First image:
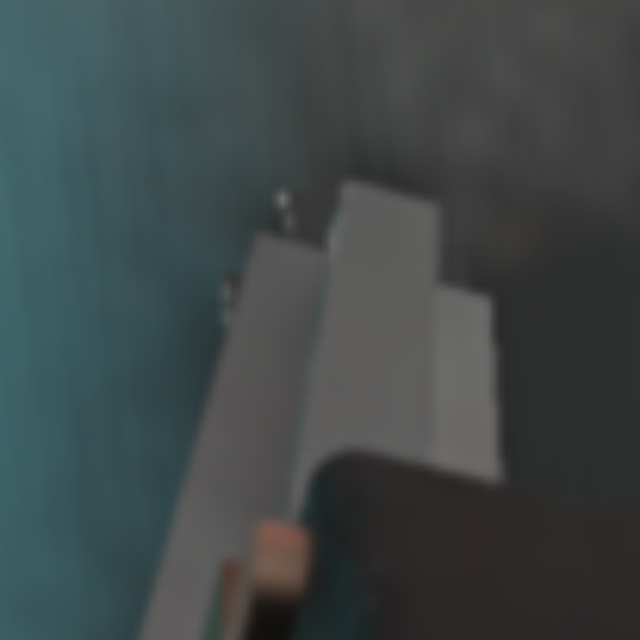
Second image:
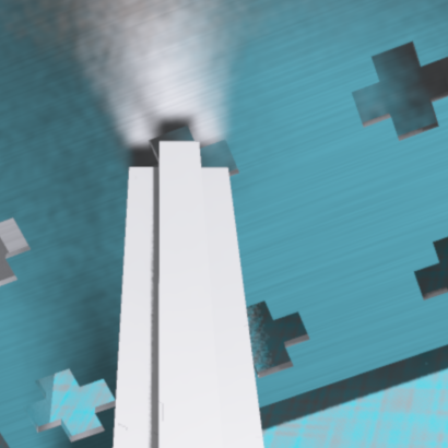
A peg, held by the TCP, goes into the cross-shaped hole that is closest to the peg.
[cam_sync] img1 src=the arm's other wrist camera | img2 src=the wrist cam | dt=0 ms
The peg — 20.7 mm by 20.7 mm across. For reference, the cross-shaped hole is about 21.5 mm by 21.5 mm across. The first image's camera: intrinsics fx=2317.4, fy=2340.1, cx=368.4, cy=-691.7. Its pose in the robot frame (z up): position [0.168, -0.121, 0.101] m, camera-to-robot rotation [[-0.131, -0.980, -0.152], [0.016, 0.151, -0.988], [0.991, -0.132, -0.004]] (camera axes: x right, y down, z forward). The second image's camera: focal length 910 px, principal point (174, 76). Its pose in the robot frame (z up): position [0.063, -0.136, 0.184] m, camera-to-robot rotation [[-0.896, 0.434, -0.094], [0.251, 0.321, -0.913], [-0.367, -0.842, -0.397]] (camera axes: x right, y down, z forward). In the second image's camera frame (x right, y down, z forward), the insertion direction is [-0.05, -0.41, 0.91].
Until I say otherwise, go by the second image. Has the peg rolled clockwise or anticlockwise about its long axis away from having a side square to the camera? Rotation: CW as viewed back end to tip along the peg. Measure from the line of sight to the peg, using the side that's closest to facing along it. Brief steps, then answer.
Across its tip, its midline runs from (129, 183) to (227, 184)
Square to the camera, that would run from (129, 185) to (227, 182)
So it's rolled about 3° clockwise
Answer: clockwise
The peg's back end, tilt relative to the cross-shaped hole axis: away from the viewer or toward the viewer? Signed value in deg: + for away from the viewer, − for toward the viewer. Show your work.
If it were straight, the peg would be seen about 31° from end-on
It's seen about 33° from end-on
Its back end leans 33 - 31 = 2° away from the viewer, so its tip points toward the viewer
Answer: 2
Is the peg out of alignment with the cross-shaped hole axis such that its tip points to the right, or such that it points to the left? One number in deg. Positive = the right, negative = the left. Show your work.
Tip at (178, 184)
50 mm back along its center line: (184, 351)
If it were straight, that would be at (195, 344)
The difference has a component of 12.2 px to the left
At about 6.19 px/mm, that's 12.2 / 6.19 = 2.0 mm
Its back end leans asin(2.0 / 50) = 2° that way, so its tip points to the right
Answer: 2
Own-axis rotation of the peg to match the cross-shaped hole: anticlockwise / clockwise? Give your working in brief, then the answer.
Across its tip, its midline runs from (129, 183) to (227, 184)
Matched to the cross-shaped hole, that would run from (133, 199) to (224, 168)
So it's rolled about 22° clockwise
Answer: anticlockwise
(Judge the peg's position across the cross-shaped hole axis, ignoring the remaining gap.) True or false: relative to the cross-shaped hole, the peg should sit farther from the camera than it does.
True
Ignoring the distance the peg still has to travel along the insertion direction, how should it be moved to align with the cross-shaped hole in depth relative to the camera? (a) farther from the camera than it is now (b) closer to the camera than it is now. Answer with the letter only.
a
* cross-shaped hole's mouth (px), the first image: (349, 311)
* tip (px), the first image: (360, 314)
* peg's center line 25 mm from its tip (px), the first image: (348, 421)
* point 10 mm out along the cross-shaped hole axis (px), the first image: (346, 355)
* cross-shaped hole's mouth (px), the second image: (186, 173)
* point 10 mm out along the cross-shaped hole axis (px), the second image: (189, 197)
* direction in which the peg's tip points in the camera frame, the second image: [-0.01, -0.44, 0.90]
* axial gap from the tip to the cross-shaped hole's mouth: 5.6 mm
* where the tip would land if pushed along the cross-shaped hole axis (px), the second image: (177, 170)
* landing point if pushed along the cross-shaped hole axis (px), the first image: (361, 290)
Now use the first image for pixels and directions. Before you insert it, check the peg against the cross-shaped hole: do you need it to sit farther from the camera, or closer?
Farther
